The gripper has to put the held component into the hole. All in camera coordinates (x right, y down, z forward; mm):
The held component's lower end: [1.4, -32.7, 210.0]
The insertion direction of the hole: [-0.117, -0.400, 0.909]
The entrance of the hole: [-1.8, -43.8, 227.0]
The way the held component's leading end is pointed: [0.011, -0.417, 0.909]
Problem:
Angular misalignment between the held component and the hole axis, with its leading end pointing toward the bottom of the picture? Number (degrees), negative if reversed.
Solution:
-0.9
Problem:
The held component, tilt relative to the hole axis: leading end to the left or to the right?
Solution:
Right
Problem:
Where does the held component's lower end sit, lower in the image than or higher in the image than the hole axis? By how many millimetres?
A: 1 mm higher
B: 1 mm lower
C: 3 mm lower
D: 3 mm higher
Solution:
C
